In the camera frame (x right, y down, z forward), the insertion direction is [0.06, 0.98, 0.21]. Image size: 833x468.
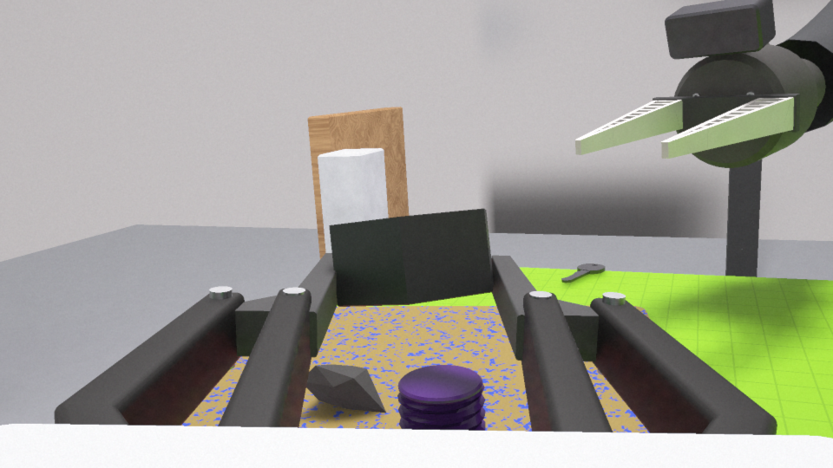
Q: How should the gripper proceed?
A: Swing the grasped hex nut's top 2.8° right and 11.6° towards the camera, pivoting on its lower end. Move the grasped hex nut 4.2 mm right and 2.7 mm away from the camera. Then slide it straight on.

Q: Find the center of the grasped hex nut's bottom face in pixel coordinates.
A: (419, 295)

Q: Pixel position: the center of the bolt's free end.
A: (440, 380)

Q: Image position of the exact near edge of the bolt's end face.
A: (441, 397)

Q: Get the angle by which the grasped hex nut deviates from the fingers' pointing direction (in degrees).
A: 101.1°

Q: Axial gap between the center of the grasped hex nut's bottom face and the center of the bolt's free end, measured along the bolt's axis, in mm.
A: 25.2 mm

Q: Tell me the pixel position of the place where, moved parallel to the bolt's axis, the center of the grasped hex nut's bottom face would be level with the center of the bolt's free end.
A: (425, 385)

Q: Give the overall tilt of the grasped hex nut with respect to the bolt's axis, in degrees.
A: 11.9°
